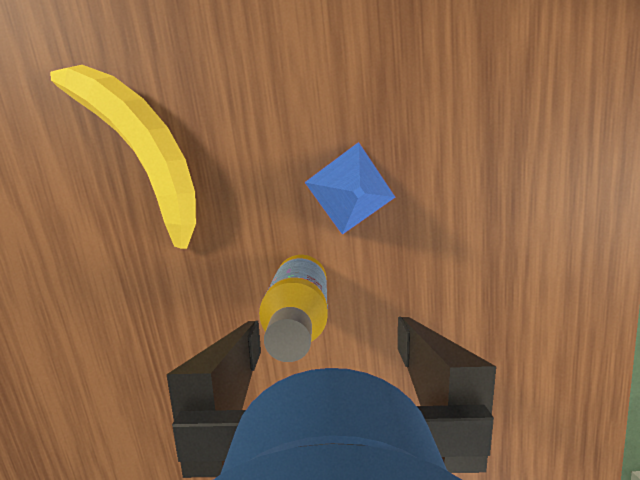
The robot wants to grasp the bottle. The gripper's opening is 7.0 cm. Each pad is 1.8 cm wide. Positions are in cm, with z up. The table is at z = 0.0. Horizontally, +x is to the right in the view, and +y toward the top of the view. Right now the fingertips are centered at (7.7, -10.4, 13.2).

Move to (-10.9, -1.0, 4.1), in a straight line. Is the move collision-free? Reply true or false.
true
